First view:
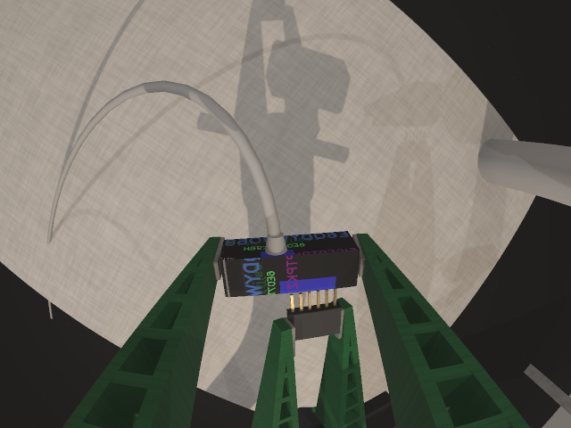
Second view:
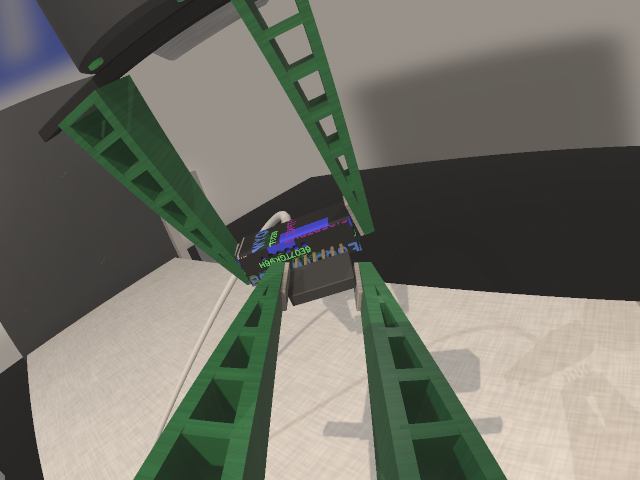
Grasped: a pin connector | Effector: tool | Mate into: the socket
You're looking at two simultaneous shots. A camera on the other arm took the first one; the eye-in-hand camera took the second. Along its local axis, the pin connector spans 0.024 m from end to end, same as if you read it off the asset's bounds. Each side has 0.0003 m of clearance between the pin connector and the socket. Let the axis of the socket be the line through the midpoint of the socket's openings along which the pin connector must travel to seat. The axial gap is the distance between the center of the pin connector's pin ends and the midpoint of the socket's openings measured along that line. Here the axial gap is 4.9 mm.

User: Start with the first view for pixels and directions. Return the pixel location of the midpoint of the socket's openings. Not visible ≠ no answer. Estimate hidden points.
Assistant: (278, 287)

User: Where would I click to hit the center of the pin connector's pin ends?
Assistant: (313, 291)

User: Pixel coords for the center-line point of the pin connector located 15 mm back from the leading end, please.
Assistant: (314, 319)

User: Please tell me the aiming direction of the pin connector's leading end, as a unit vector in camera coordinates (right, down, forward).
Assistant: [-0.06, -0.91, -0.40]

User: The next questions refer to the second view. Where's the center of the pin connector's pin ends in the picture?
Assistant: (318, 251)

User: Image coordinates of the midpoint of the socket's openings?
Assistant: (283, 251)

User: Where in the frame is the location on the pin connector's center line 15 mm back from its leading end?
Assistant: (321, 275)

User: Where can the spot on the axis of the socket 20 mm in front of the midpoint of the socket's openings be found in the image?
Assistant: (278, 281)

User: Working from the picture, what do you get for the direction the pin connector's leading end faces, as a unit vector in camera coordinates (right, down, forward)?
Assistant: [-0.06, -0.51, 0.86]

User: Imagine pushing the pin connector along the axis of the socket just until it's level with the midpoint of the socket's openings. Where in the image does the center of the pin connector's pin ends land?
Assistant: (318, 245)

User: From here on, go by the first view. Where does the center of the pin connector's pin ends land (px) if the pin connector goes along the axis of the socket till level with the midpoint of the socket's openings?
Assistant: (313, 281)

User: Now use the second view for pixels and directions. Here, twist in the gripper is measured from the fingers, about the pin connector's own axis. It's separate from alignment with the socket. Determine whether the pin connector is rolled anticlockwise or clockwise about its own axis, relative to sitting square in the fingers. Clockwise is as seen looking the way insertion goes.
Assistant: Anticlockwise

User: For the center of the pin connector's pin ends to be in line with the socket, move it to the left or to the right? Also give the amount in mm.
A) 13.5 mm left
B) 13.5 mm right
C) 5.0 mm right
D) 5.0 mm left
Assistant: A

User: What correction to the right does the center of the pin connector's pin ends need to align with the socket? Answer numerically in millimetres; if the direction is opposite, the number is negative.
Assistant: -13.5

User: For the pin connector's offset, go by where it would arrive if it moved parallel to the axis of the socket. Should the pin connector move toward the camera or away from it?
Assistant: away

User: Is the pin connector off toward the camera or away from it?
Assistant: toward
